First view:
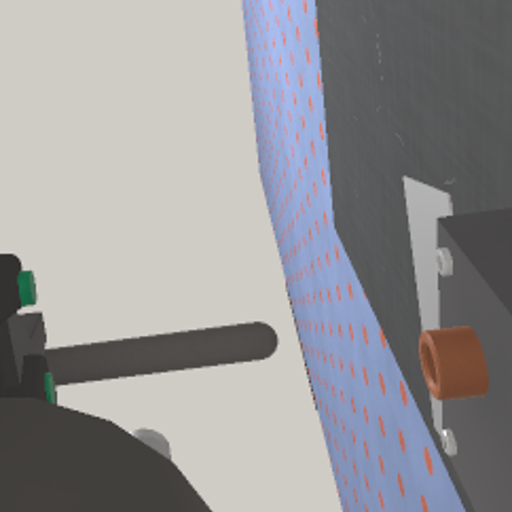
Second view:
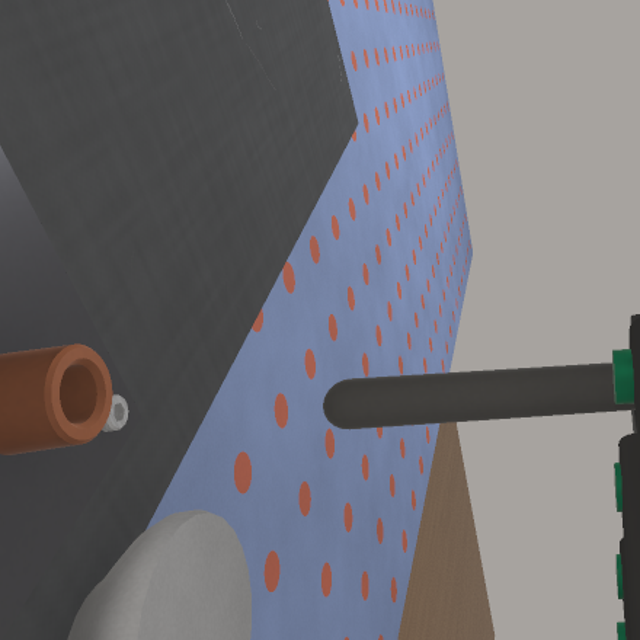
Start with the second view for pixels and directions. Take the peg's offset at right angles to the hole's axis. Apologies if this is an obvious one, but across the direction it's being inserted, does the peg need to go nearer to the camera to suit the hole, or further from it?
nearer

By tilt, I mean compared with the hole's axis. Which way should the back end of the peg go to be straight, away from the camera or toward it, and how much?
Away from the camera, 2 degrees.

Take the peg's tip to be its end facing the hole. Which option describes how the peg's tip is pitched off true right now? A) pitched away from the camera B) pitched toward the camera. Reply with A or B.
A

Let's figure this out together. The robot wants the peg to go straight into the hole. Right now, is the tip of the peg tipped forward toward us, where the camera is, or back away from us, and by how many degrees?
Back away from us, 2 degrees.

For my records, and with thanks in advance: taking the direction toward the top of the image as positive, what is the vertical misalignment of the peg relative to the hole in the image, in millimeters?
-5.4 mm

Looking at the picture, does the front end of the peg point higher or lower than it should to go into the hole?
higher

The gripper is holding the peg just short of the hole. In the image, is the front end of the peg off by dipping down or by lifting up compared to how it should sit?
up
